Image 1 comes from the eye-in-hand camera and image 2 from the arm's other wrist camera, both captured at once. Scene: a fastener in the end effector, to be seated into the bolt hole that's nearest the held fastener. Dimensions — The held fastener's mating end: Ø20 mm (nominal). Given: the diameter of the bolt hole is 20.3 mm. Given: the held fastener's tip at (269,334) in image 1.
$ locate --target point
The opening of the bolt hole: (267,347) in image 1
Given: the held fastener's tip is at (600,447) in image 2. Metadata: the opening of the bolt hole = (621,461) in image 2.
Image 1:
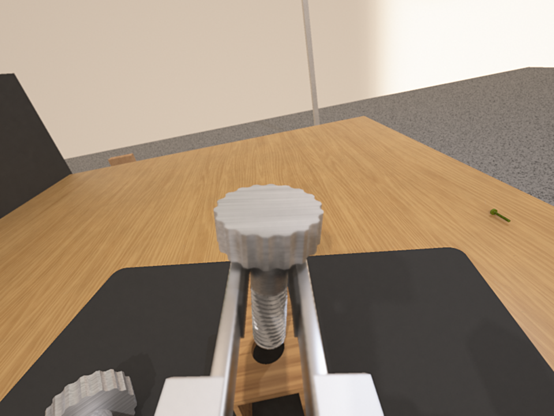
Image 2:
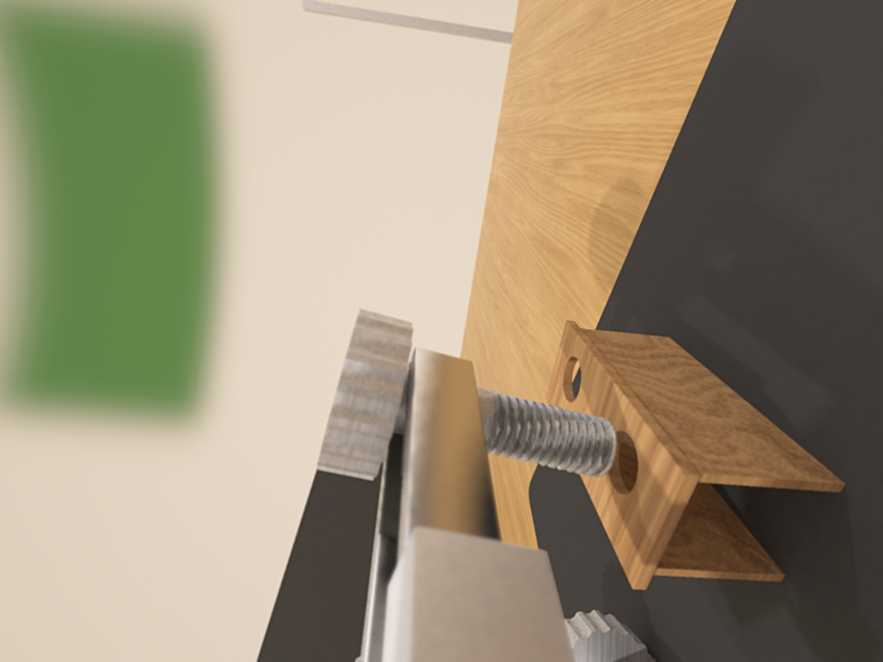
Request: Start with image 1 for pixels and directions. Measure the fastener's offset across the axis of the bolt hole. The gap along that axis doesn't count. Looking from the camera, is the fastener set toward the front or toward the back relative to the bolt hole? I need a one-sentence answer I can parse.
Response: It is set toward the back.
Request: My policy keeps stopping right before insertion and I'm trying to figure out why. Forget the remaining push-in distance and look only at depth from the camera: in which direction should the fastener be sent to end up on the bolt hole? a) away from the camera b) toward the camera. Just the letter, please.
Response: b
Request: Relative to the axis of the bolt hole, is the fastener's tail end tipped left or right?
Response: Right
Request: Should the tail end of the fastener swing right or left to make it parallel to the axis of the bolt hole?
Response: Left
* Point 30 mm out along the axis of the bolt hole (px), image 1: (257,314)
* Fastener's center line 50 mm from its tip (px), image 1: (269,271)
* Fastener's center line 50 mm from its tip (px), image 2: (458,414)
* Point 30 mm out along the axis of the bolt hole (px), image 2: (532,455)
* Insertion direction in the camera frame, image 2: [0.99, 0.10, 0.09]
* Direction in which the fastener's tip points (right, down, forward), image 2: [0.95, 0.26, 0.17]
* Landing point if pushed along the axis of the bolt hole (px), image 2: (619,449)
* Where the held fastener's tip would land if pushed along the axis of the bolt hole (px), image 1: (271,341)
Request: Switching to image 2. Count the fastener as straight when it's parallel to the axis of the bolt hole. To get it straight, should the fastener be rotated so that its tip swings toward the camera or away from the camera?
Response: Toward the camera
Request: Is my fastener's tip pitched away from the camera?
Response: Yes.
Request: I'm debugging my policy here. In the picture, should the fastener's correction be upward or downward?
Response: Downward
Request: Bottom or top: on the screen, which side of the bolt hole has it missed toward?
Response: top
